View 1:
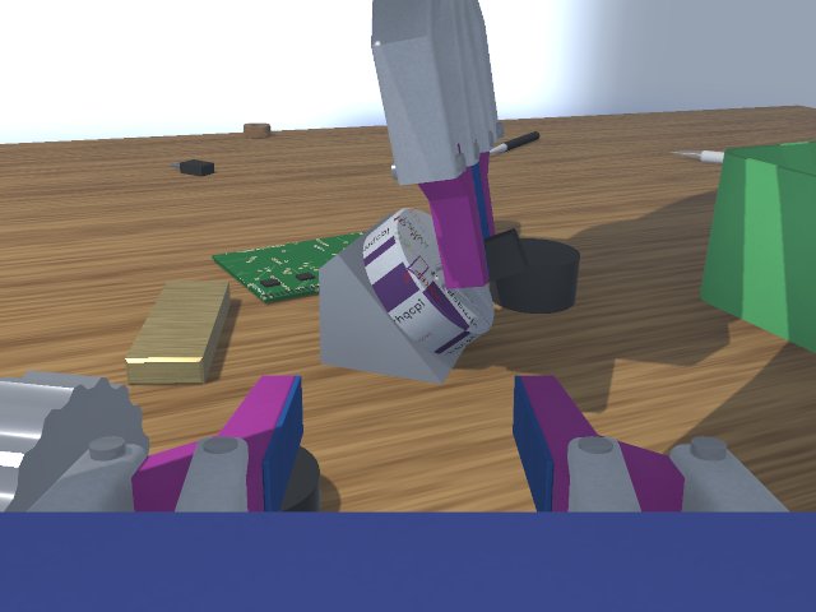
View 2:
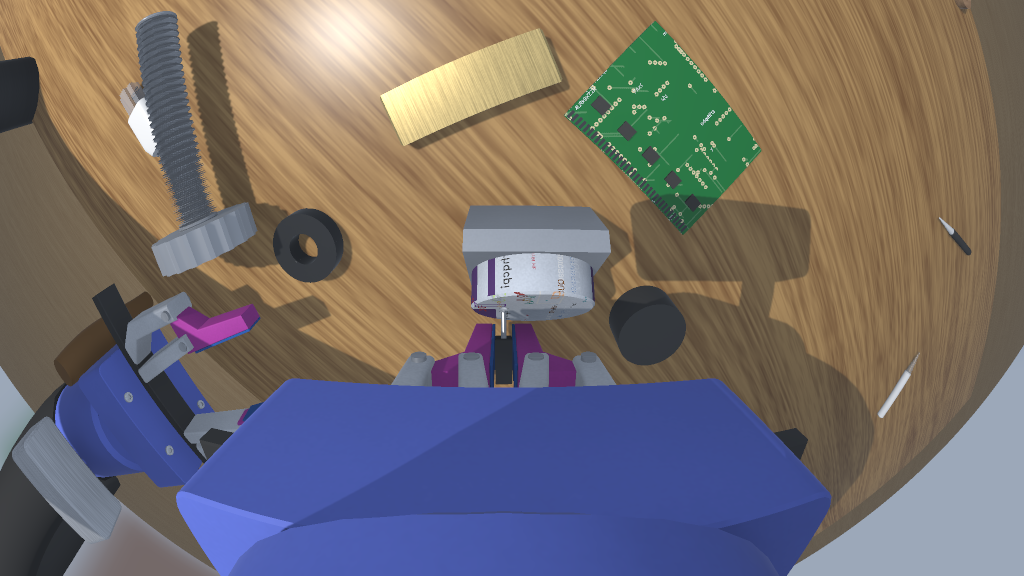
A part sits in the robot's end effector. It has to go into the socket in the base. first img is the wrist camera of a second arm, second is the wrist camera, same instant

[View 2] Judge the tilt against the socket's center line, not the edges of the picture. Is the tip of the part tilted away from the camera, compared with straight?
No
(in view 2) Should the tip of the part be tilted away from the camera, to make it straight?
Yes
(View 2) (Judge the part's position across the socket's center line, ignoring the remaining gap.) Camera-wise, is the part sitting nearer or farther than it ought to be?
nearer
